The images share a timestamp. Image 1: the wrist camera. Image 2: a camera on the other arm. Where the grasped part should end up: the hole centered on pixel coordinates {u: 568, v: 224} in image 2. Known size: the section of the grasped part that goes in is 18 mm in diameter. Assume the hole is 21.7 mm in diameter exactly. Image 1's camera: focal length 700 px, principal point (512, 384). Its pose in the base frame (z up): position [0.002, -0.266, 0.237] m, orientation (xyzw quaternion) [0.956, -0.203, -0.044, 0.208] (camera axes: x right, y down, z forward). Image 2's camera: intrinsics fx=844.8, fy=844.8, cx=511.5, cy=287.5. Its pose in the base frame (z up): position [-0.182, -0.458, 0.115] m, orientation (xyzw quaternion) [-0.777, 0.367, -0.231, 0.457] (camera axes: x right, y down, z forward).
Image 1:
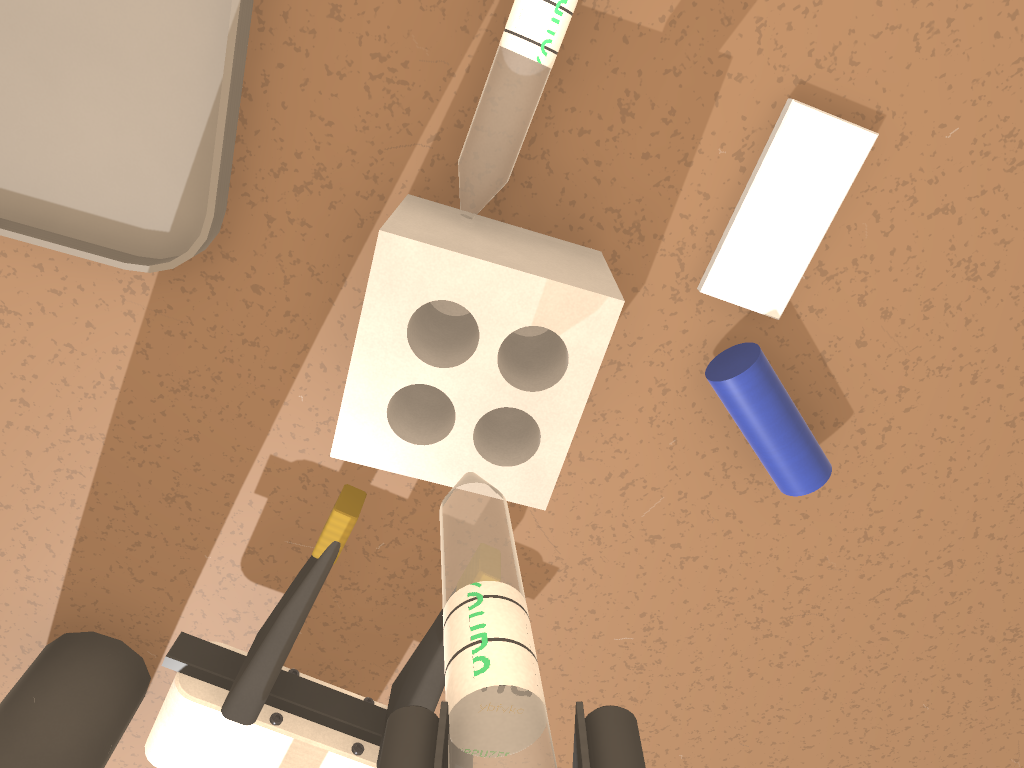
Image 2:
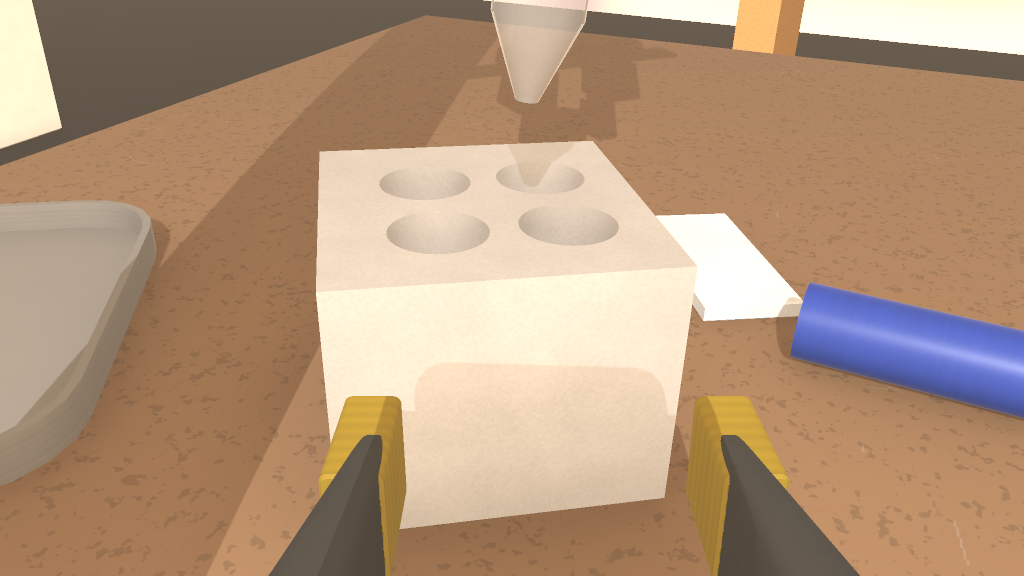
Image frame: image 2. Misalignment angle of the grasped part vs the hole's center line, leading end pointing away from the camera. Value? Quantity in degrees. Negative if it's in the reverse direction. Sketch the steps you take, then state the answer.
If it were straight, the grasped part would be seen about 74° from end-on
It's seen about 77° from end-on
Its rear end leans 77 - 74 = 3° away from the camera, so its leading end points toward the camera
Answer: -3
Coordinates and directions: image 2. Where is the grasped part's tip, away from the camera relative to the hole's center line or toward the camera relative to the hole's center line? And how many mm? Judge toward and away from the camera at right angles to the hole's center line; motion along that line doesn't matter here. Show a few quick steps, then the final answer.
Image 2: leading end at (526, 100), hole at (568, 224)
Image 1: leading end at (470, 478), hole at (506, 437)
Let g be the gap along the axis, d the offset away from image 2's camera, and s the offset to the right in image 2
s ≈ -9.8 mm
In image 2 it looks 23.7 mm out along the axis: 0.91 g + 0.41 d + 0.01 s = 23.7
In image 1 it looks 11.7 mm out along the axis: 0.48 g - 0.76 d + 0.43 s = 11.7
Solving: g = 27.7 mm, d = -3.4 mm
Answer: Toward, 3.4 mm
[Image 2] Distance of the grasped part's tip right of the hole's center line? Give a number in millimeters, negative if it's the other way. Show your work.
Leading end at (526, 100), hole at (568, 224)
Gap along the axis ≈ 27.6 mm
Pushed straight in, it lands at (522, 228)
Its miss has a component of 45.7 px left
Scale that way ≈ 4.68 px/mm
Offset = 45.7 / 4.68 = 9.8 mm
Answer: -9.8
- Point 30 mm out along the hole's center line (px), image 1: (506, 489)
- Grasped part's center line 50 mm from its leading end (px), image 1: (484, 602)
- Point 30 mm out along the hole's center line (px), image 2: (576, 85)
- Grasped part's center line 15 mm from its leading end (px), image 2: (537, 21)
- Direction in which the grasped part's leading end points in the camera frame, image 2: [-0.13, 0.89, 0.43]
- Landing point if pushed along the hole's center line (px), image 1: (475, 431)
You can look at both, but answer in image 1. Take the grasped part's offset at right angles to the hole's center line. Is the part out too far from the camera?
No
